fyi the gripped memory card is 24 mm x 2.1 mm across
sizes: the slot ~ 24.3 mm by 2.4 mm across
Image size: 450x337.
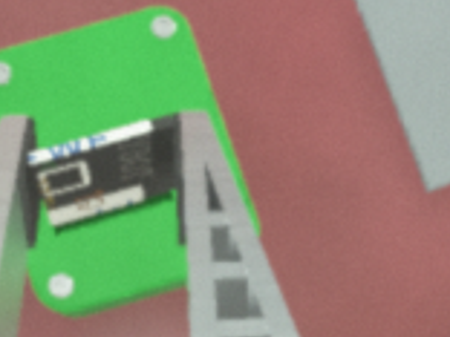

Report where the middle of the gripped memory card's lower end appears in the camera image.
(112, 203)
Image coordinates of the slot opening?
(114, 212)
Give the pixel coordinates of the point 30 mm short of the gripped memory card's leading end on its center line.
(101, 143)
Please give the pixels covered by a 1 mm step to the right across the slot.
5.1
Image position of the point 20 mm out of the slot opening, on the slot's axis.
(111, 196)
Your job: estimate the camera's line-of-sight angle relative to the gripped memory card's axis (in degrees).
19°
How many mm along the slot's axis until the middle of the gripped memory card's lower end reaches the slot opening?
Hard to tell when looking along the axis: roughly 0 to 19 mm. A look from the side would help.
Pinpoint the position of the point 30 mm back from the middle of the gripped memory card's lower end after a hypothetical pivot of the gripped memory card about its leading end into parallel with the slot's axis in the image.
(107, 174)
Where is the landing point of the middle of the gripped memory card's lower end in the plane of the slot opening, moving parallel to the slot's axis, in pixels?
(114, 212)
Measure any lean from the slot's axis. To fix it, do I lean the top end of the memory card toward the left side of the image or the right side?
Right side
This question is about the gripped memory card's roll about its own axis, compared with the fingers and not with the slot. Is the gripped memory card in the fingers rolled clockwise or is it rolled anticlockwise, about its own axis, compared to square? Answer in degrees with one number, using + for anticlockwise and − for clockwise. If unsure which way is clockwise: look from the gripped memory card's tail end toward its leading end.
16
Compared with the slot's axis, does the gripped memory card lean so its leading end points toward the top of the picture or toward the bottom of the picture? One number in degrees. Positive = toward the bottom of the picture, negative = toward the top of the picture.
10
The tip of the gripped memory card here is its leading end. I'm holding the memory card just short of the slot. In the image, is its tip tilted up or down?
Down
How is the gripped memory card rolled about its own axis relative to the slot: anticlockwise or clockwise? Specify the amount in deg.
0°
